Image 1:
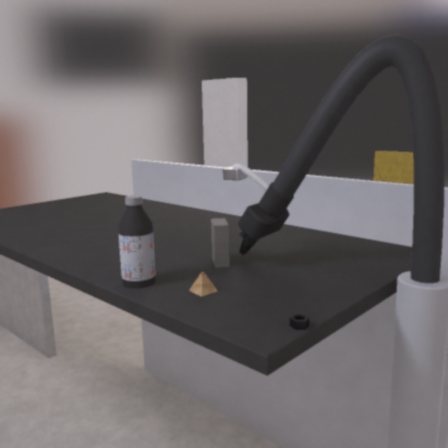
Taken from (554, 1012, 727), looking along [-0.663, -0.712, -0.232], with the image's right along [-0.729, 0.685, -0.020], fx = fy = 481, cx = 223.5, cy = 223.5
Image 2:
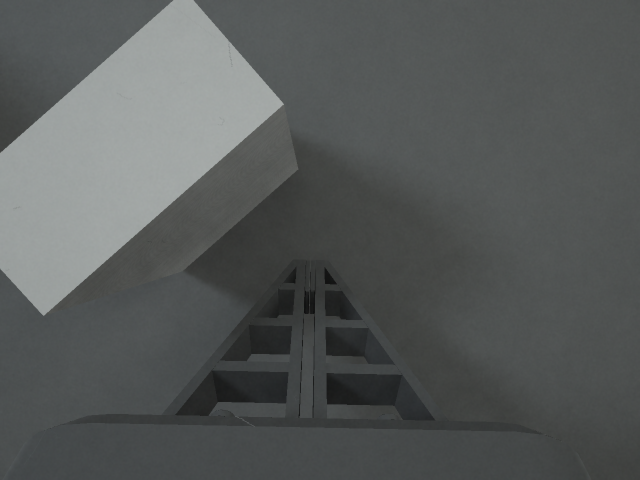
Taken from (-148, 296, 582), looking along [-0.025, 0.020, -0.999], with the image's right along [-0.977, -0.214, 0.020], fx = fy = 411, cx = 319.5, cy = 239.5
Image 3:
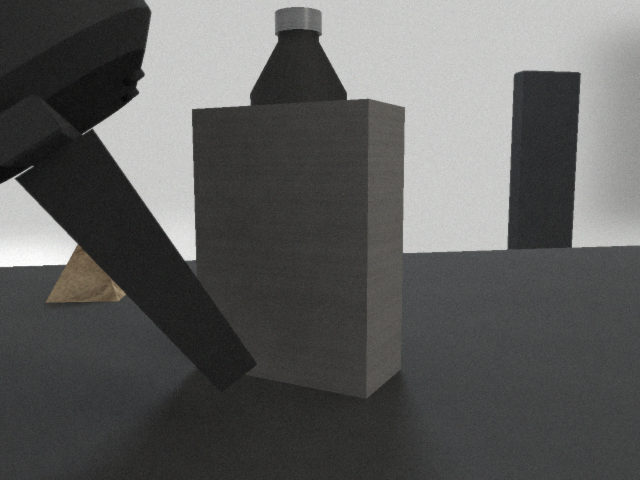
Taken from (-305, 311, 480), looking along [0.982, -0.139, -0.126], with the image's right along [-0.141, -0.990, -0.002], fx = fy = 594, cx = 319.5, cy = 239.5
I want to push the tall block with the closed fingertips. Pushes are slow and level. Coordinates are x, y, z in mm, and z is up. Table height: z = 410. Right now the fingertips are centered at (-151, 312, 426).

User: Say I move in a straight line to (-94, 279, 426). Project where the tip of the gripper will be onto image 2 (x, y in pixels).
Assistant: (182, 153)

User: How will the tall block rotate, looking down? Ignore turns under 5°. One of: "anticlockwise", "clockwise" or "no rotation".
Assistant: anticlockwise

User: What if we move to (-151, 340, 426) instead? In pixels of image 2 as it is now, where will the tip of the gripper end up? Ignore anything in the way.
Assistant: (294, 343)

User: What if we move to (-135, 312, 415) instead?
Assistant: (272, 260)

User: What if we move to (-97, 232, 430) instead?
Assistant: (212, 28)
